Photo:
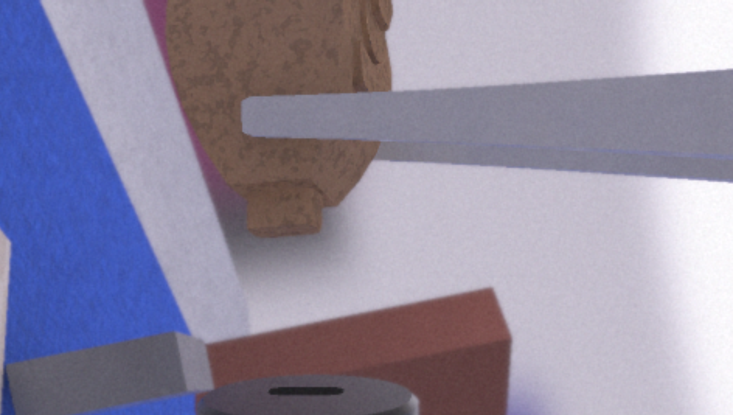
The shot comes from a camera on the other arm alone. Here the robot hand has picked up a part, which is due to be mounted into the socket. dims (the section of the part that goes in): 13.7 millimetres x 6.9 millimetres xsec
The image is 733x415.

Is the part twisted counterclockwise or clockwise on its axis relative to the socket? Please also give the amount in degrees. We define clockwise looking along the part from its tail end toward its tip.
clockwise, 16°
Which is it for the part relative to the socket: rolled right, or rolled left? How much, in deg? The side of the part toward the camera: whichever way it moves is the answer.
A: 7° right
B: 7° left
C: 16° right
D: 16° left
D
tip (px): (284, 231)
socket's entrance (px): (306, 391)
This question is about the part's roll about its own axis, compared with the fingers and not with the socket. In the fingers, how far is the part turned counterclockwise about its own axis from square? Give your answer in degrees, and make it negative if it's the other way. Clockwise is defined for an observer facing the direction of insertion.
-16
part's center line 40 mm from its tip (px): (288, 29)
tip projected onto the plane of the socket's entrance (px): (287, 384)
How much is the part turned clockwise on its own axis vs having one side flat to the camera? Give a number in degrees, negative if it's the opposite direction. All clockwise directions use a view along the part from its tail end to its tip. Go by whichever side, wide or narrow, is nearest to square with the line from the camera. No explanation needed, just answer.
+23
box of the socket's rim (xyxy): [267, 387, 343, 395]
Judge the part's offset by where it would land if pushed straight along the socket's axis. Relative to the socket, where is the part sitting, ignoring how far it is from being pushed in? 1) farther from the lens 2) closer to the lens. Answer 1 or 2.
1
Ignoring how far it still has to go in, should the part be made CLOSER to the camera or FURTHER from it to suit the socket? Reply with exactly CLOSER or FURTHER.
CLOSER
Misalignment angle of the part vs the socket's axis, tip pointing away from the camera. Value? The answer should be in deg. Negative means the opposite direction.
-18
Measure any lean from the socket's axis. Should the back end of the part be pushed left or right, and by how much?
Left, 2°
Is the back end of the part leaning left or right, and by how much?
Right, 2°
